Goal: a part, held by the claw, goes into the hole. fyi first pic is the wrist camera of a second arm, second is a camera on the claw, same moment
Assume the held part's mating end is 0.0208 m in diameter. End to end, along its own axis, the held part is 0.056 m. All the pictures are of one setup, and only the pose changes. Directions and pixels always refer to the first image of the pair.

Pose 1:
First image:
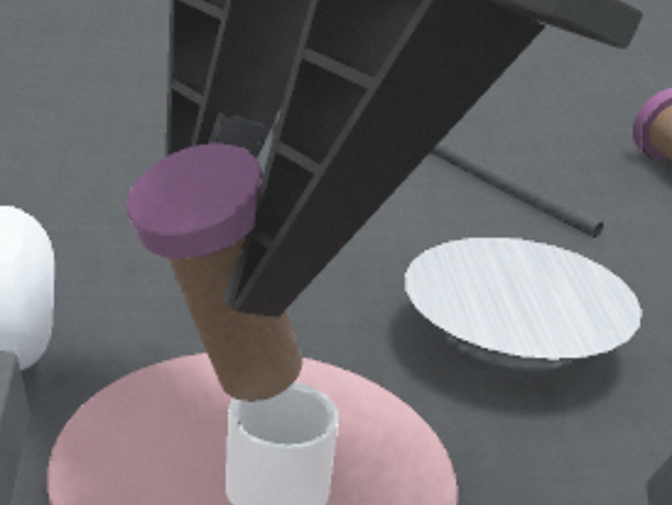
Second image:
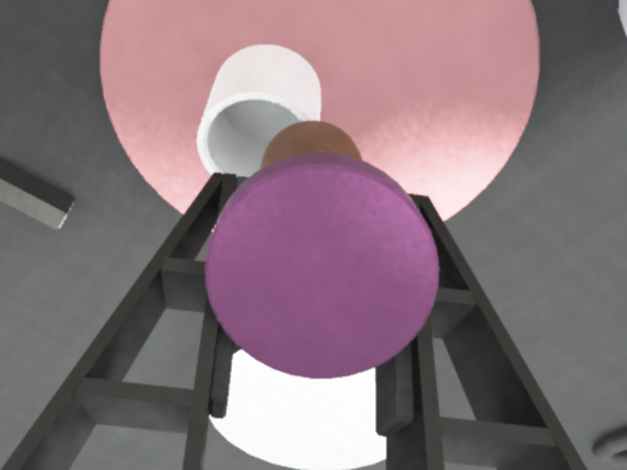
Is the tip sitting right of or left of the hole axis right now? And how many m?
0.006 m left
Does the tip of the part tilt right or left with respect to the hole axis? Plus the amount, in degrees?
17 deg right
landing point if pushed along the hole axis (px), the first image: (259, 385)
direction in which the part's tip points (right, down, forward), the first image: [0.27, 0.65, 0.71]
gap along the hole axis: 0.005 m

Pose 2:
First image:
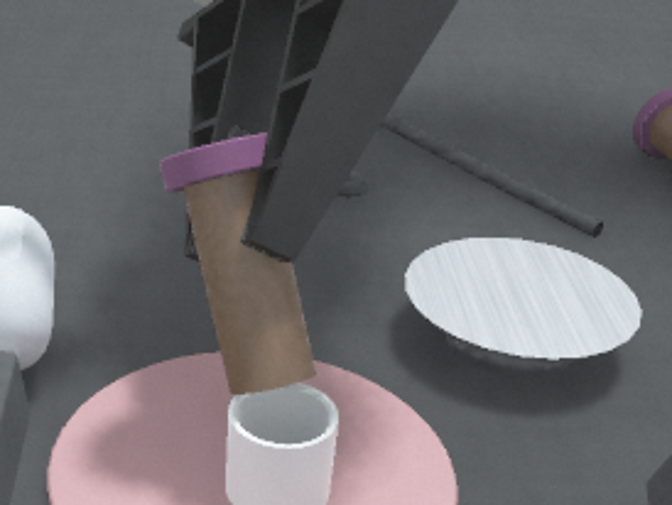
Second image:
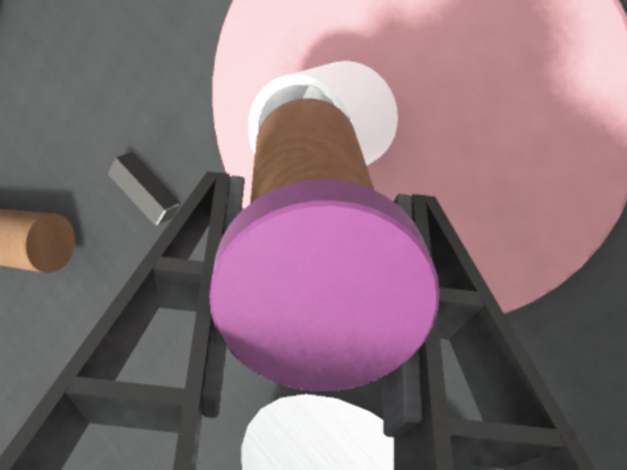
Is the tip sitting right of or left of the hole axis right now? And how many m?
0.003 m left
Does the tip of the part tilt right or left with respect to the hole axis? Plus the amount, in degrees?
17 deg right
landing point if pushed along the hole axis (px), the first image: (271, 401)
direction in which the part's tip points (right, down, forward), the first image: [0.22, 0.96, 0.15]
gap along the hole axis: 0.006 m

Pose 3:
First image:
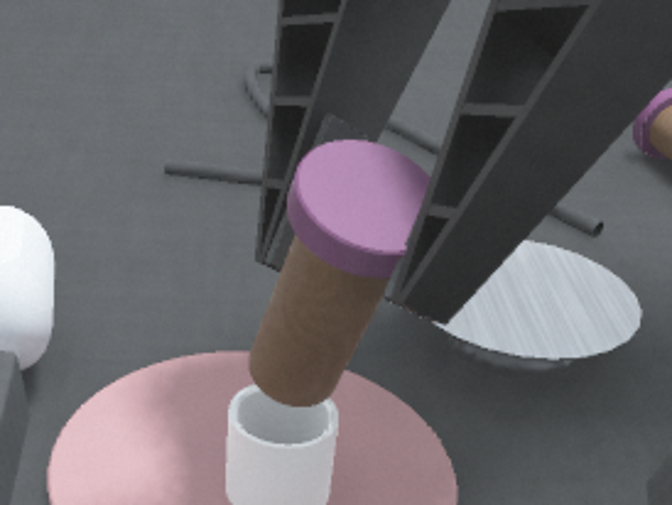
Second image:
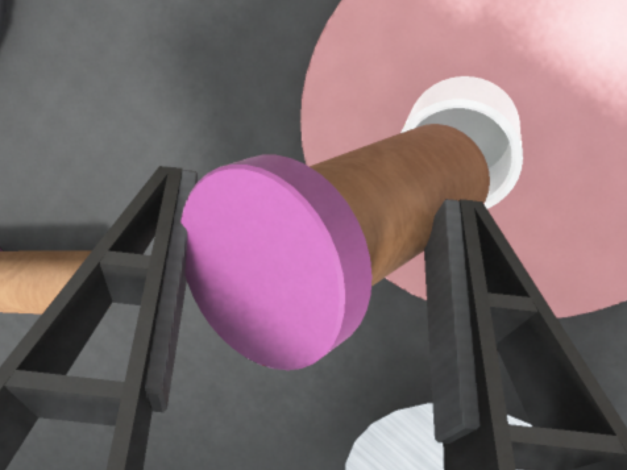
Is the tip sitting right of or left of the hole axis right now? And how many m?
0.001 m right
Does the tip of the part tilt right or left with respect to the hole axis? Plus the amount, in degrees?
12 deg left
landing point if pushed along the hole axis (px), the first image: (288, 420)
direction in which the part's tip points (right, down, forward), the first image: [-0.21, 0.55, 0.81]
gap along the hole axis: 0.015 m
